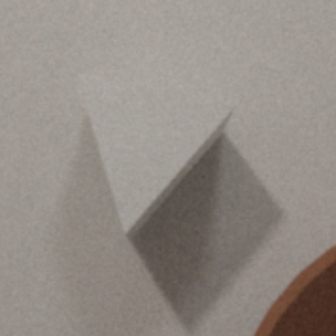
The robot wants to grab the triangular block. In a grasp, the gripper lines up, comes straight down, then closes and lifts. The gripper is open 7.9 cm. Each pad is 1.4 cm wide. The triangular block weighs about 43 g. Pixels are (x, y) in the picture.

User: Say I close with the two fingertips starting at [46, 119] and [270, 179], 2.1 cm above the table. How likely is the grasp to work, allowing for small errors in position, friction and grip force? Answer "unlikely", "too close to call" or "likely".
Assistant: too close to call
